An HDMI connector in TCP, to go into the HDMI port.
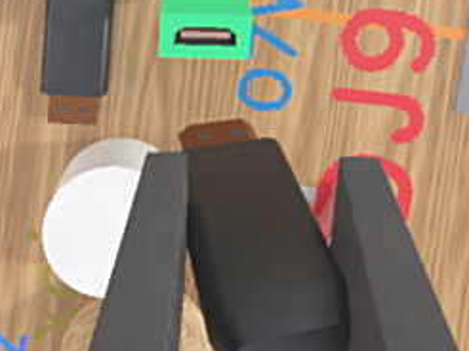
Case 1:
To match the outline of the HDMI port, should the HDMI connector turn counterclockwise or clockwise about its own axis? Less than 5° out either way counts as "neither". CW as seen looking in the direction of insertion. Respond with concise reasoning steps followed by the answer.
Across its leading end, its midline runs from (177, 135) to (251, 126)
Matched to the HDMI port, that would run from (177, 134) to (251, 127)
So it's rolled about 2° counterclockwise
Answer: neither

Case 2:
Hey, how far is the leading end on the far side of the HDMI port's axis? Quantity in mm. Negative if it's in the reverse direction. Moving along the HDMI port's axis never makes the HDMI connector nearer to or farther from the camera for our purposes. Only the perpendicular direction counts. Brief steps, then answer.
Leading end at (215, 130), HDMI port at (205, 36)
Gap along the axis ≈ 30.9 mm
Pushed straight in, it lands at (211, 48)
Its miss has a component of 12.8 px away from the camera
Scale that way ≈ 3.88 px/mm
Offset = 12.8 / 3.88 = 3.3 mm
Answer: 3.3

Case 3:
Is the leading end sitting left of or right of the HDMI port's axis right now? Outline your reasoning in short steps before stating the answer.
Leading end at (215, 130), HDMI port at (205, 36)
Gap along the axis ≈ 30.9 mm
Pushed straight in, it lands at (211, 48)
Its miss has a component of 5.4 px right
Scale that way ≈ 4.36 px/mm
Offset = 5.4 / 4.36 = 1.2 mm
Answer: Right

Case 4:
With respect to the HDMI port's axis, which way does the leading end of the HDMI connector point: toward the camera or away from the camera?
Toward

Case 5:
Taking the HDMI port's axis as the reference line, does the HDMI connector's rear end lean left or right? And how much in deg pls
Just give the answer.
11° right
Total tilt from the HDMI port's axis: 11°
